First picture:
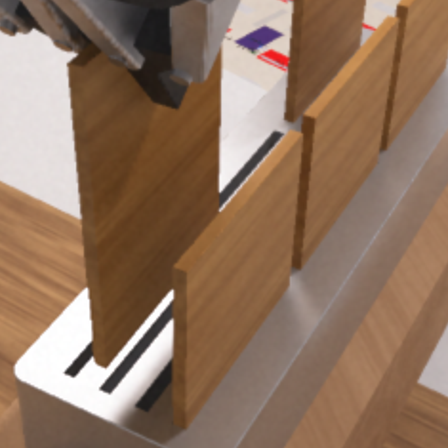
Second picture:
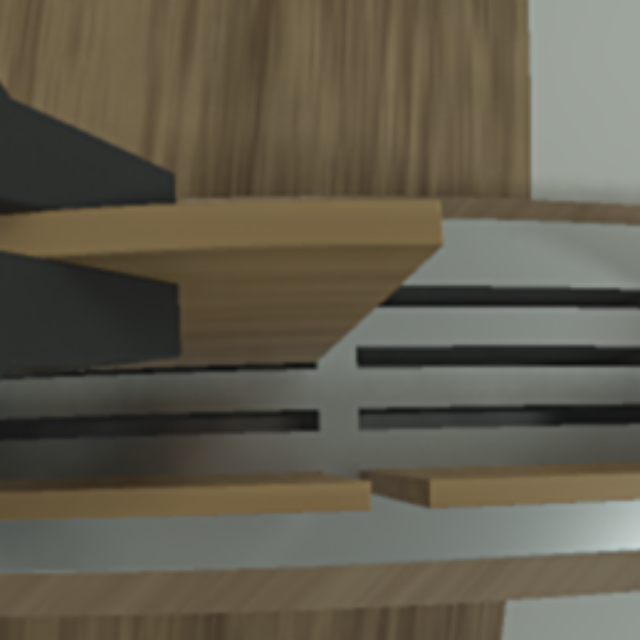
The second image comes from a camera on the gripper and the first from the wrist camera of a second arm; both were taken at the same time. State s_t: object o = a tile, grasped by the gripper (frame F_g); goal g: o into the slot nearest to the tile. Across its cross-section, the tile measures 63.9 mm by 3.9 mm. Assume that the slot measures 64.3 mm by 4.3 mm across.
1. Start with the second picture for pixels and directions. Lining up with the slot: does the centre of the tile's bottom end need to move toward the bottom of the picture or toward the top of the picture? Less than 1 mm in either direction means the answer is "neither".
neither
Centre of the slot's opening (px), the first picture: (163, 320)
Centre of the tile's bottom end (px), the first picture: (160, 295)
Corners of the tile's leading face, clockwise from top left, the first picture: (207, 230), (218, 234), (106, 370), (94, 365)
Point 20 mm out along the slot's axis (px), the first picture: (162, 269)
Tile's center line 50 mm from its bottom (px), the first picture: (156, 152)
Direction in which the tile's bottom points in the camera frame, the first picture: [0.04, 0.76, 0.65]
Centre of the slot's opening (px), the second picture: (149, 362)
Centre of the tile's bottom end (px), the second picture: (139, 357)
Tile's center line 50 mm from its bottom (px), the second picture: (108, 313)
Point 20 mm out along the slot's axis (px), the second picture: (142, 351)
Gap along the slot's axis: 11 mm
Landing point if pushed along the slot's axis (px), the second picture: (143, 363)
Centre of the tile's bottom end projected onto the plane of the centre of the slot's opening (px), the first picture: (160, 322)
